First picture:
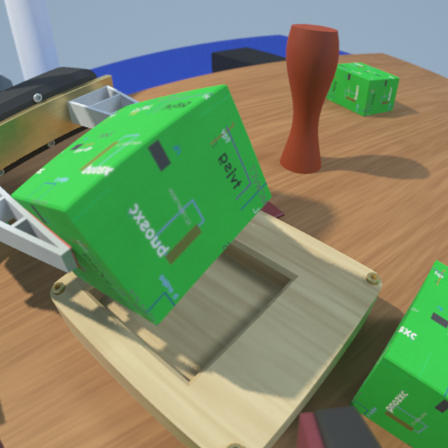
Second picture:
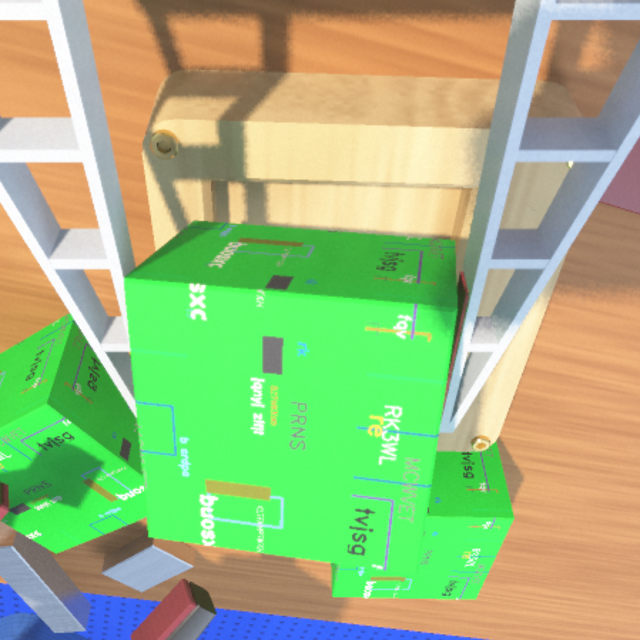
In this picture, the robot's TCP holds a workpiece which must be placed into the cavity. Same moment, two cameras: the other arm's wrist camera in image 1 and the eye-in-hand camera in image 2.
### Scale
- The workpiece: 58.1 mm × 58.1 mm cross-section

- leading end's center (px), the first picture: (164, 239)
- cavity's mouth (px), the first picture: (187, 282)
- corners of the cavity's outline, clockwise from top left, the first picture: (87, 288), (188, 216), (292, 276), (188, 379)
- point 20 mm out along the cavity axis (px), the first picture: (183, 247)
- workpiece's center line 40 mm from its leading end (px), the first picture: (106, 147)
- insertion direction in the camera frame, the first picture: [0.02, 0.66, 0.75]
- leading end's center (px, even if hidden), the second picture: (316, 350)
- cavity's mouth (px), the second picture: (333, 294)
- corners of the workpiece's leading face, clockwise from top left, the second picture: (197, 222), (451, 242), (421, 463), (206, 437)
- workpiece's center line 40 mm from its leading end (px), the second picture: (284, 432)
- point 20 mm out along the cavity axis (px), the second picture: (335, 344)
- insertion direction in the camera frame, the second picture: [0.00, -0.75, 0.66]
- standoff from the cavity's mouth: 0.0260 m
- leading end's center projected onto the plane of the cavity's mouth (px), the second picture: (314, 283)
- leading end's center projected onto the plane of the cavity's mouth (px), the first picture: (173, 285)
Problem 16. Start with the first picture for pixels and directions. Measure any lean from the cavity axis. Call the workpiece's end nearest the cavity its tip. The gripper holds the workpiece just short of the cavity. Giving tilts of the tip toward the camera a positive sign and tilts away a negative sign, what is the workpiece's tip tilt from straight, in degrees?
+8°
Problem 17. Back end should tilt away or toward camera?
toward
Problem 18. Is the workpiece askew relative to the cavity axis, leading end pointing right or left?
right
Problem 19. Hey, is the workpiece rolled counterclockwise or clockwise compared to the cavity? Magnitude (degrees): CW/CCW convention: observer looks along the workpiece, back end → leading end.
counterclockwise, 2 degrees
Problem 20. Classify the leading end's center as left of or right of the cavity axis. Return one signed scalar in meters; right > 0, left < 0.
-0.0062
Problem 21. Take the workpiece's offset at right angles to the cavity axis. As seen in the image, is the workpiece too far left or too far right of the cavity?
Too far left
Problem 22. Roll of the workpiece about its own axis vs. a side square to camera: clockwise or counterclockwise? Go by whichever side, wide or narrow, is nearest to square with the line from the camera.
counterclockwise
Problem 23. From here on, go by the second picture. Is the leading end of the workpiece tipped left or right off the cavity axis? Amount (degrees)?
right, 9 degrees
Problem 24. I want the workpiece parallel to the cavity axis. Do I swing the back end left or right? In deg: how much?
right, 9 degrees
